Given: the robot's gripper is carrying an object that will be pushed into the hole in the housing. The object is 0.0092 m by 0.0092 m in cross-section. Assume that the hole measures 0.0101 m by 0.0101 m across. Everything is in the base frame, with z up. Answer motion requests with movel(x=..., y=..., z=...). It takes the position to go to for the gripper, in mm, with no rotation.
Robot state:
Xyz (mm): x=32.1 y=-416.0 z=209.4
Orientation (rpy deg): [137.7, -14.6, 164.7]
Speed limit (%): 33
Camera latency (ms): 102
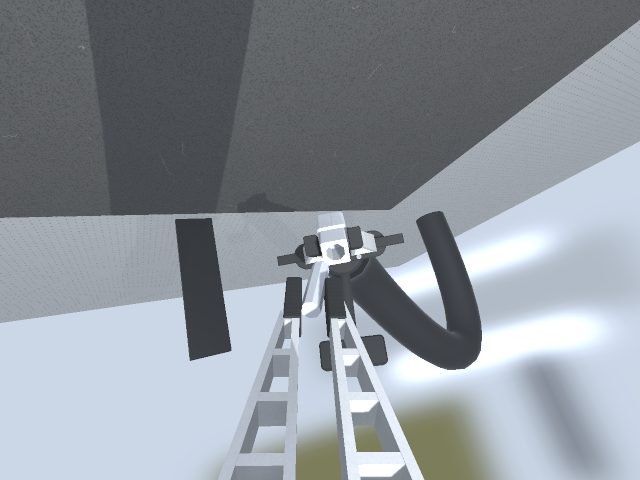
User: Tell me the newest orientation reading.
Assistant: [137.7, -14.6, 164.7]

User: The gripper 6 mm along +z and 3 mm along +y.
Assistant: movel(x=32.1, y=-413.0, z=215.4)
